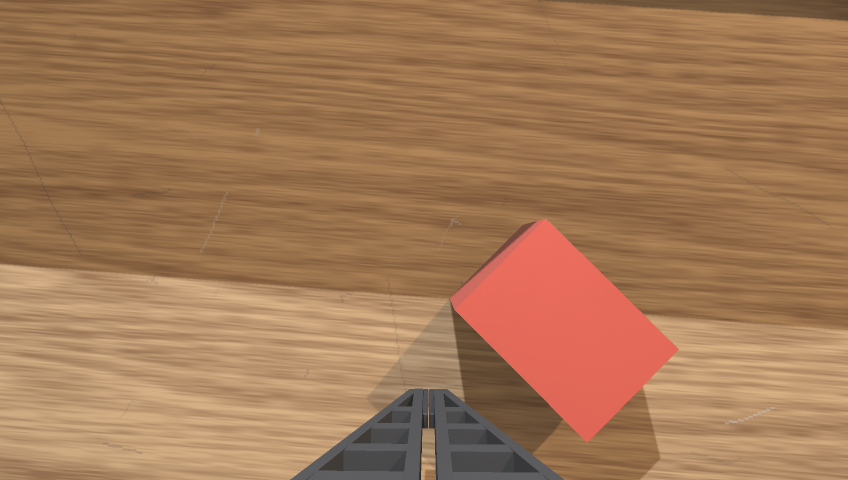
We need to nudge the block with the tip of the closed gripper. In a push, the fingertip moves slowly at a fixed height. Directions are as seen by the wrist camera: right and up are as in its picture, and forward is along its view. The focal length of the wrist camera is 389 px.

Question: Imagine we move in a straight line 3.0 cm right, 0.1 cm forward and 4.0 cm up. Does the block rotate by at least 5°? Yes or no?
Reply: Yes
